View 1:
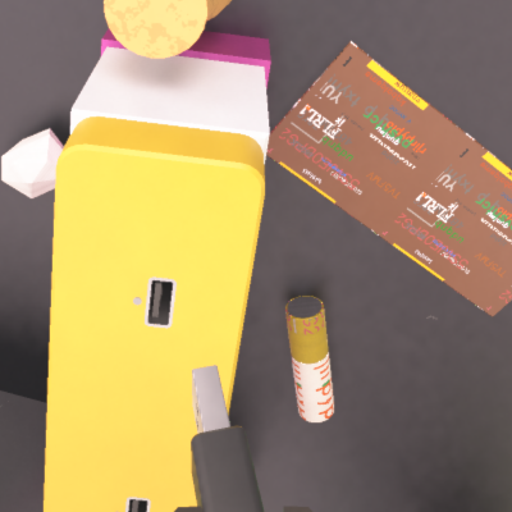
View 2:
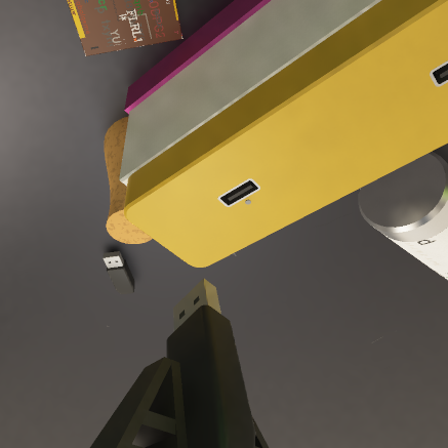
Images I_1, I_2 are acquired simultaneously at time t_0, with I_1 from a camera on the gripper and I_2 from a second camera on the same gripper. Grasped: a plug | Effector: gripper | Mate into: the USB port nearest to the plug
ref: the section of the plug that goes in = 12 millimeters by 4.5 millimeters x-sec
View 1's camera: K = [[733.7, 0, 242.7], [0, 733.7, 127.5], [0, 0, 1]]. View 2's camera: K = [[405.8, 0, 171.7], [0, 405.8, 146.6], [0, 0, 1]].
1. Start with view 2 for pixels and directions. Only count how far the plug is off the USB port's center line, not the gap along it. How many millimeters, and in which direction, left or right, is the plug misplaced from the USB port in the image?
16 mm, left
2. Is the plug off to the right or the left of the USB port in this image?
The left
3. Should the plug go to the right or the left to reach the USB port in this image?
The right
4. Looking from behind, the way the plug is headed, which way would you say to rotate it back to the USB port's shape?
Clockwise.
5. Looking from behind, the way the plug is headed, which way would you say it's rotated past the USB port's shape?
Counterclockwise.
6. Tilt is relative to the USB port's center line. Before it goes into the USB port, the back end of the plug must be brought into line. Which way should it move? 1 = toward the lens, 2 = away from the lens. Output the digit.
2
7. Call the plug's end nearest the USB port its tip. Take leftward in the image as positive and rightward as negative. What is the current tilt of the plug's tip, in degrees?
4°
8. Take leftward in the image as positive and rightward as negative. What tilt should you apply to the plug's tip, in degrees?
-4°
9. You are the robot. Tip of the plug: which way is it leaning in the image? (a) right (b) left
b
